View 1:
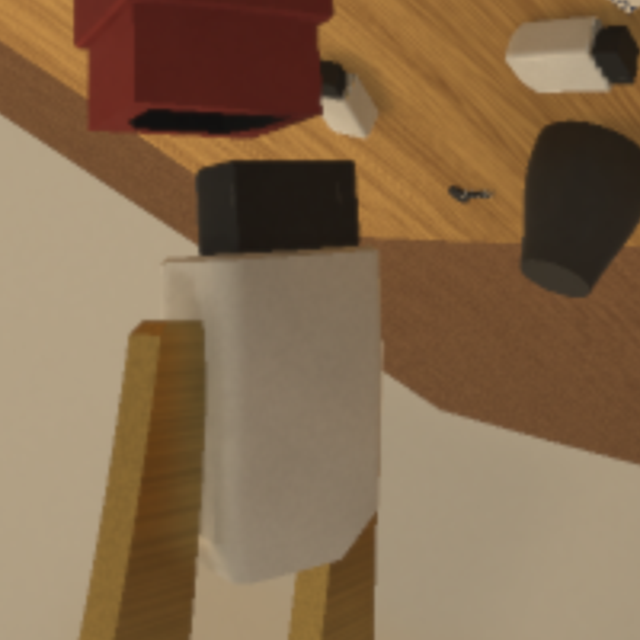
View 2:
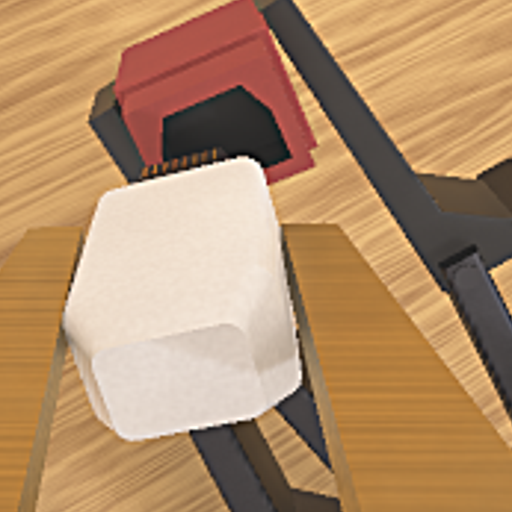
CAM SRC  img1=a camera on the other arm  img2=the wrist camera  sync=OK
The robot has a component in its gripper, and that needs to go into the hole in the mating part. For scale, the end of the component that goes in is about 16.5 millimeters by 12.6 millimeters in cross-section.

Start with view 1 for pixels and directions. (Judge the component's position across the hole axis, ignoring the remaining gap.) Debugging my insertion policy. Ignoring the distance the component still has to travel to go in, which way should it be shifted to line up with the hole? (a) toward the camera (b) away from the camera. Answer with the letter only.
b
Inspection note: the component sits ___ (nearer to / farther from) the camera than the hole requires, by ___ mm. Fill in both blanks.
Nearer to, 1.4 mm
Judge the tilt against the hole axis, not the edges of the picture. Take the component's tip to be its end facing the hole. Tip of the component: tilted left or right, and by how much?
Left by 2.8°
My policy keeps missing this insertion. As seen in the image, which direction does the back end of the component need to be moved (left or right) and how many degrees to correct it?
Left, 2.8 degrees
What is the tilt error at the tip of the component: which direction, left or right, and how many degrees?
Left, 2.8°
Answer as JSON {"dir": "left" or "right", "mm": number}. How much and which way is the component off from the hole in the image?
{"dir": "right", "mm": 7.5}
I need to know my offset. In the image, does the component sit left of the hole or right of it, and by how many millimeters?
Right of it, 7.5 mm
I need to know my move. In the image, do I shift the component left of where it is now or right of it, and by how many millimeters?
Left of it, 7.5 mm
